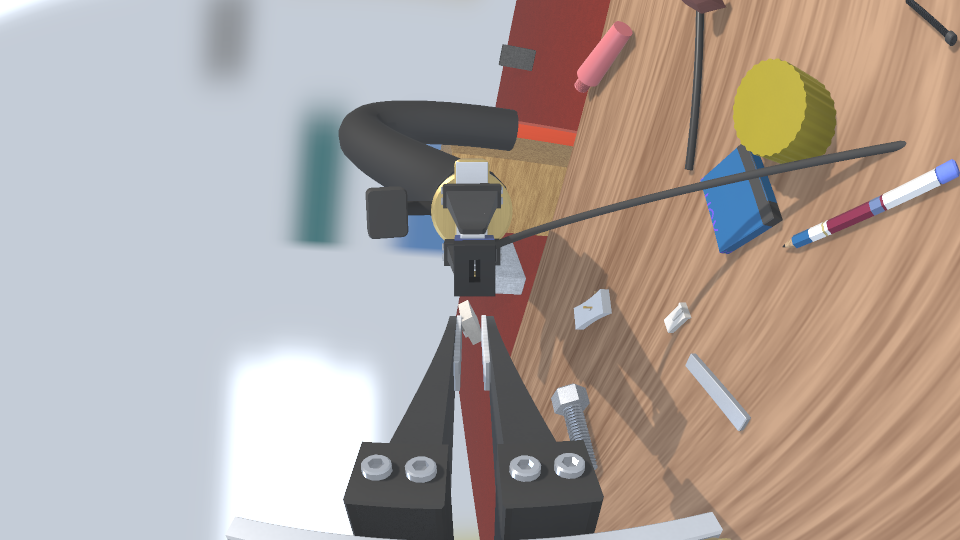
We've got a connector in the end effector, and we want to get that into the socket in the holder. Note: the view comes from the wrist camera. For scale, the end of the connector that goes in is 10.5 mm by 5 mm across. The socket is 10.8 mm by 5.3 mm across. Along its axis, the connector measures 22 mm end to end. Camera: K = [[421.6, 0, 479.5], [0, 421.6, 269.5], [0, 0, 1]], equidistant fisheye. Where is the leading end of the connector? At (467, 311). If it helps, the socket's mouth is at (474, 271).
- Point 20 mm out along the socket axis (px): (475, 284)

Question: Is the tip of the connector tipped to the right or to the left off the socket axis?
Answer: Left

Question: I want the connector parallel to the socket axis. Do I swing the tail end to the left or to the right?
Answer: Left

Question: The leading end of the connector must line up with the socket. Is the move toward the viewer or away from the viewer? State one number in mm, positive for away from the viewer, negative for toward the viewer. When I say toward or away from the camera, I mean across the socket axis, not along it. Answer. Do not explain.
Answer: -19.3

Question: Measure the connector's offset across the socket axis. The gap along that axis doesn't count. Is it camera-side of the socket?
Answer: No.
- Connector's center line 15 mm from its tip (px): (471, 324)
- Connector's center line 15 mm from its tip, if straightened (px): (467, 323)
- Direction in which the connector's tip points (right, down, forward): [-0.12, -0.28, 0.95]

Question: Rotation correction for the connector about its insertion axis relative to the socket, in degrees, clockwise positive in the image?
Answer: +26

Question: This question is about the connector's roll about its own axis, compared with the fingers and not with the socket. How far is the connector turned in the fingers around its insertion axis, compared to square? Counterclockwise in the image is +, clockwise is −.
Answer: 26°

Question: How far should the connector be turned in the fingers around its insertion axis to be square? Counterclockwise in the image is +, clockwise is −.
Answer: -26°
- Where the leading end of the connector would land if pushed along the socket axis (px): (467, 310)
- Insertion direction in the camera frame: [-0.02, -0.28, 0.96]
